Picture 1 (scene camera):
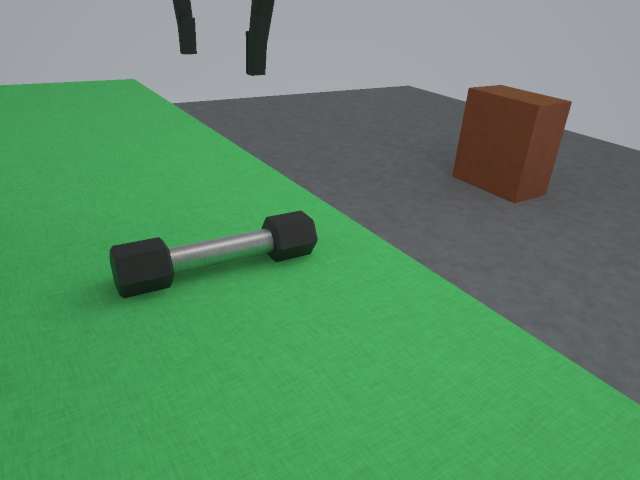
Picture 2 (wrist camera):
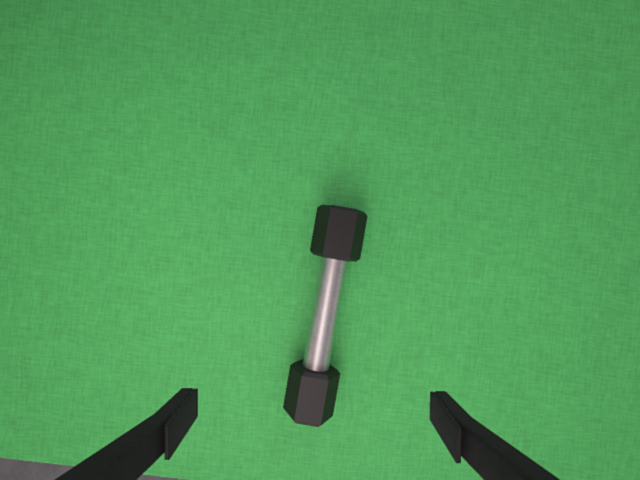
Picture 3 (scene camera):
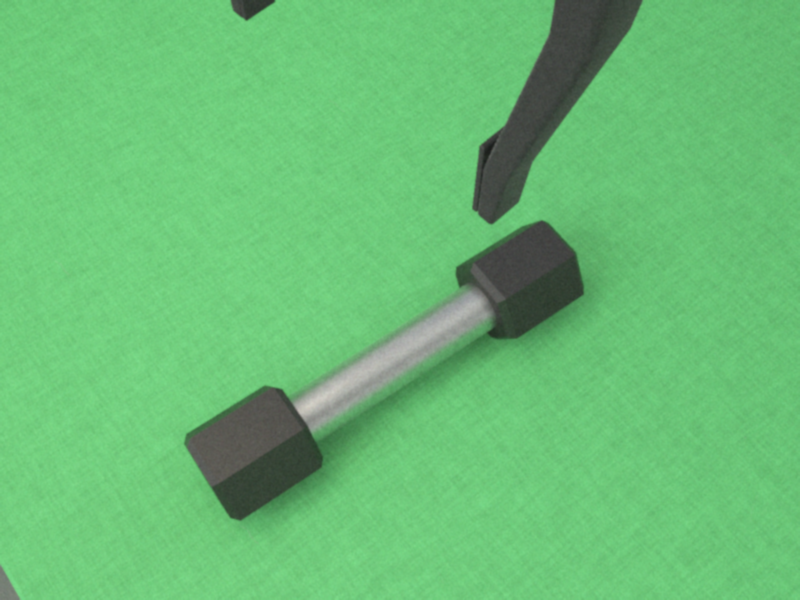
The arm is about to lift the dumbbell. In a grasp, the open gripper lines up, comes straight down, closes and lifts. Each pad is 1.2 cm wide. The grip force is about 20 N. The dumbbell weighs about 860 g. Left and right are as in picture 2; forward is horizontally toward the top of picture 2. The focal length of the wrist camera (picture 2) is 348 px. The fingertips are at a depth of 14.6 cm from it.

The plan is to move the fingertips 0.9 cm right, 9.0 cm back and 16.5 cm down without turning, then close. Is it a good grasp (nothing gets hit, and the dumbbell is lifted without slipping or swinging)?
No
